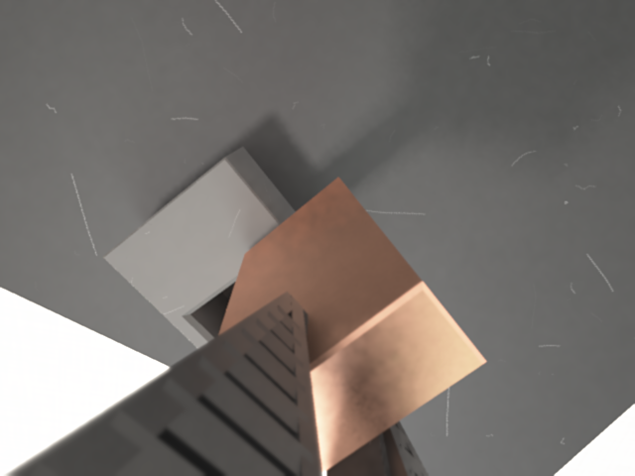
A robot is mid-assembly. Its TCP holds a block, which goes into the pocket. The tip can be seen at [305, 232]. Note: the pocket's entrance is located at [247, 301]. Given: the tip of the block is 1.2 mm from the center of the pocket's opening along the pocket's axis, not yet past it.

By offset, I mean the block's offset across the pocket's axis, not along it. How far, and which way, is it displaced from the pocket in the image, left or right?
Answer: 16.5 mm right

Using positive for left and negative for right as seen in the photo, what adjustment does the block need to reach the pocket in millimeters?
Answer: +16.5 mm

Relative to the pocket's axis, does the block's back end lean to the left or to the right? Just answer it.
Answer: Right

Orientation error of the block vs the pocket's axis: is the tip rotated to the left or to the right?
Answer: Left

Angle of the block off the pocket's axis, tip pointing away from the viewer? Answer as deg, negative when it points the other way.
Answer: 2

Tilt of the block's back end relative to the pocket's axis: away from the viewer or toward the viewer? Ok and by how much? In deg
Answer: Toward, 2 degrees

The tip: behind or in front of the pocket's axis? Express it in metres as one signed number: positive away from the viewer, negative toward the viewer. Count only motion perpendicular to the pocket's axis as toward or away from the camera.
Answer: -0.0333

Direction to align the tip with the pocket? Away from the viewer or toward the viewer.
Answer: Away

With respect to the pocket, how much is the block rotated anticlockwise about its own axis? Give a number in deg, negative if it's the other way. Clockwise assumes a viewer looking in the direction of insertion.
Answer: 2

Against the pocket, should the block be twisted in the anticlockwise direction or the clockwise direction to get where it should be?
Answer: clockwise

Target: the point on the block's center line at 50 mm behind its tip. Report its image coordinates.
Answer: [313, 294]

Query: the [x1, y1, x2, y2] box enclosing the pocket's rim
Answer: [188, 252, 306, 346]

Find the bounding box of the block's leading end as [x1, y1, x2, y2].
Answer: [247, 179, 363, 281]

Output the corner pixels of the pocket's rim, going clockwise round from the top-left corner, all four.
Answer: [188, 316], [277, 252], [306, 286], [219, 346]

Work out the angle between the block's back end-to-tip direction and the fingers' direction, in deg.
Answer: 5 degrees

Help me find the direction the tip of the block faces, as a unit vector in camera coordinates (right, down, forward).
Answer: [-0.07, -0.31, 0.95]

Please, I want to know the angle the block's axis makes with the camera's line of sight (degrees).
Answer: 17 degrees

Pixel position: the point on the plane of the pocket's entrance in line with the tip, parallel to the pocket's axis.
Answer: [305, 231]

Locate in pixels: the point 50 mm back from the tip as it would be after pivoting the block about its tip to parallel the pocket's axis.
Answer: [304, 297]
